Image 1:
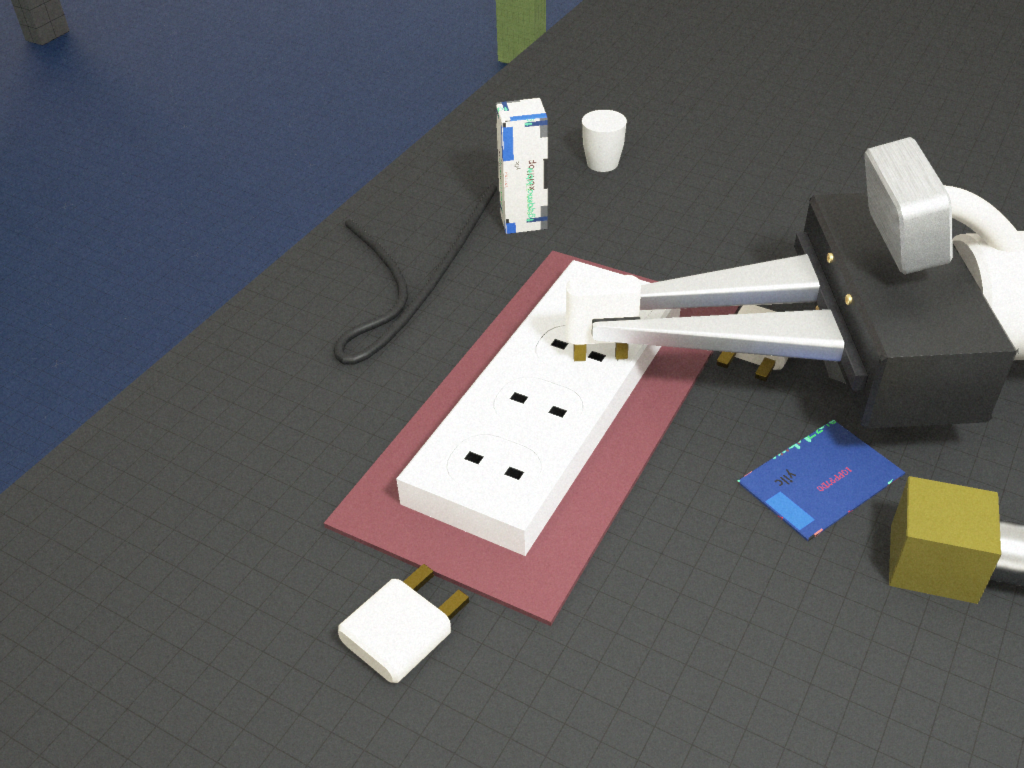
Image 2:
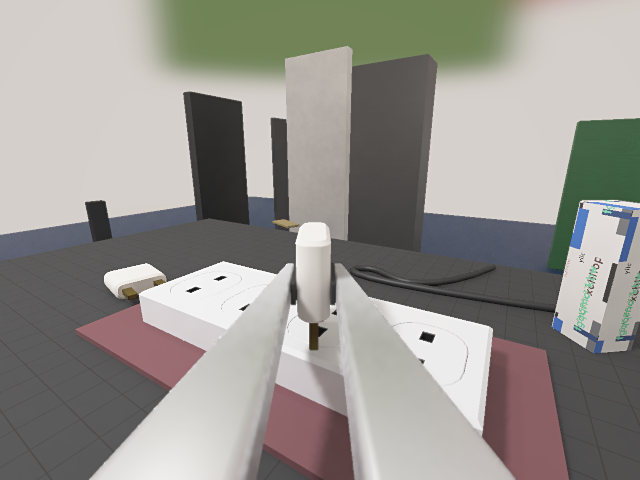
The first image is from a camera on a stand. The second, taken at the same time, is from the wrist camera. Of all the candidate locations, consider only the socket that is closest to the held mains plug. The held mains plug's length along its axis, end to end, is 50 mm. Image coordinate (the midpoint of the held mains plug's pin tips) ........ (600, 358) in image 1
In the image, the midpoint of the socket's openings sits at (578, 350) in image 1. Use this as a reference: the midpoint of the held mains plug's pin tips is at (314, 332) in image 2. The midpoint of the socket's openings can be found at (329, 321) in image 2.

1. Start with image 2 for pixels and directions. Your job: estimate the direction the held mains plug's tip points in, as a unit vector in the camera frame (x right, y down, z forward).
[0.00, 0.96, 0.27]
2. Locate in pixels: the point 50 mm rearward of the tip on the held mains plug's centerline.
(313, 231)
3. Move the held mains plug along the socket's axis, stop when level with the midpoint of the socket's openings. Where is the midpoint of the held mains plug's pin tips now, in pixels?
(314, 333)
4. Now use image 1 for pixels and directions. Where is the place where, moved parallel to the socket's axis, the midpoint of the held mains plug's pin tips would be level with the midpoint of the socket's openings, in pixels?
(600, 358)
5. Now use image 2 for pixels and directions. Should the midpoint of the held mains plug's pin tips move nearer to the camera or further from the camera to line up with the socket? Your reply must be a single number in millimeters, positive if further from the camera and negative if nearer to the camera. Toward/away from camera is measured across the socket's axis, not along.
11.2
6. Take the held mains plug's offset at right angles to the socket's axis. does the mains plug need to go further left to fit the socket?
no
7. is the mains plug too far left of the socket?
yes
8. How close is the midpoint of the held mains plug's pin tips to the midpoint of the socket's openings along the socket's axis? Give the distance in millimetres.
0.2 mm
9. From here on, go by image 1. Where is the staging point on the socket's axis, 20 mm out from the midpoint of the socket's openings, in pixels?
(578, 321)
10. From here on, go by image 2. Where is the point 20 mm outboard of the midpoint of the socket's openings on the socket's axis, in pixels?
(329, 285)
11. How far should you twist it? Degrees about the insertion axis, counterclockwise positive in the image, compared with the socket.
-31
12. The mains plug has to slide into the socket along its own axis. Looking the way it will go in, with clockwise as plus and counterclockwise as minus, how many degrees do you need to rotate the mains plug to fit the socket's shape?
+31°
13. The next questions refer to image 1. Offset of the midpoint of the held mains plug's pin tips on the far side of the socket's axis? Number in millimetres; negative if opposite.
-6.2
